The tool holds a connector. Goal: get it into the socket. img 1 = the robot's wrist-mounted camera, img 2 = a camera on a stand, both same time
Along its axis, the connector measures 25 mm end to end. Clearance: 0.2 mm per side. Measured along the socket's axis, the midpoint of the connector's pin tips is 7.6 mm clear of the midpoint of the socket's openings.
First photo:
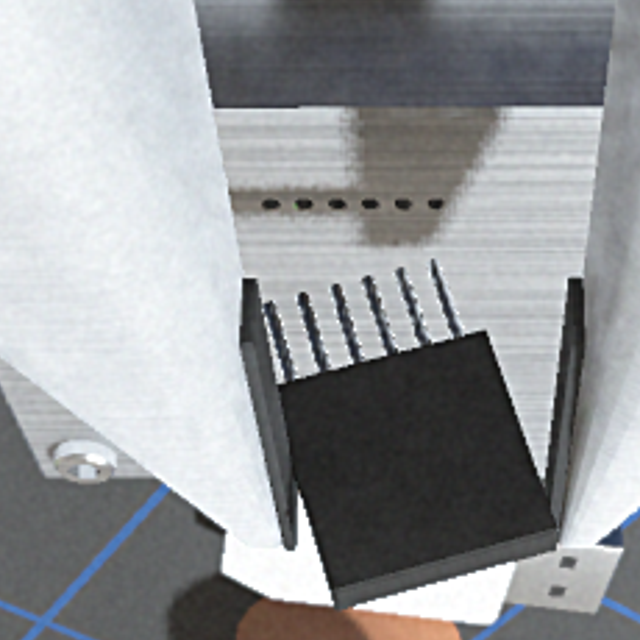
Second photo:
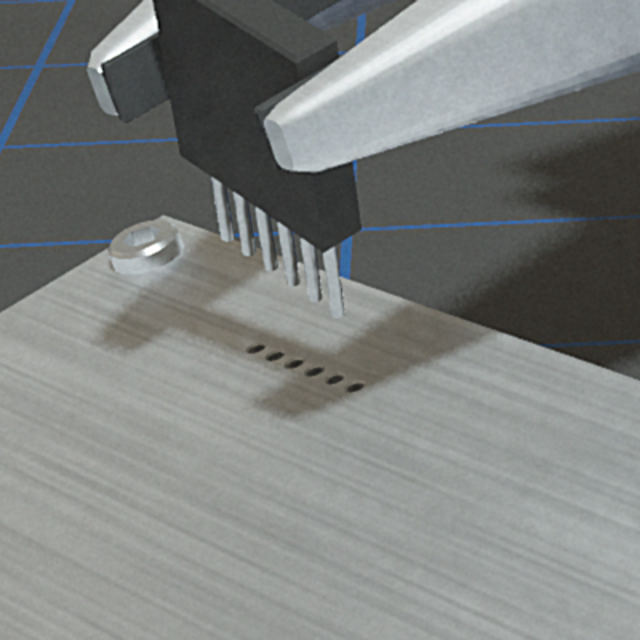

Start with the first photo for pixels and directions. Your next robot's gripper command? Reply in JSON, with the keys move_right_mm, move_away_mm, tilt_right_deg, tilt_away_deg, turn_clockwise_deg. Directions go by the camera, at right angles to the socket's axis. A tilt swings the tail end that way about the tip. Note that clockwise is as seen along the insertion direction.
{"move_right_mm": 0.0, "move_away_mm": 0.8, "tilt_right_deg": -17, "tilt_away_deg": 1, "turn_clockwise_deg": 0}
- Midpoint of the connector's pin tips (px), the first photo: (351, 283)
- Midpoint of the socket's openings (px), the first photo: (353, 205)
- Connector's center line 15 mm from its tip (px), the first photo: (407, 455)
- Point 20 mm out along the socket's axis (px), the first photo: (348, 436)
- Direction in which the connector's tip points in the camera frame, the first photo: [-0.29, -0.89, 0.35]
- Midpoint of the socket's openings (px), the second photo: (304, 366)
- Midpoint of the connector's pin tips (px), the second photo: (282, 274)
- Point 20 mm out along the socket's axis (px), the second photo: (221, 131)
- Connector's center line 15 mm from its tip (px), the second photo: (257, 112)
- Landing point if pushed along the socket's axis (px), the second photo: (313, 361)
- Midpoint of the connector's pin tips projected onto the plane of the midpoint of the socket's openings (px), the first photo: (353, 198)
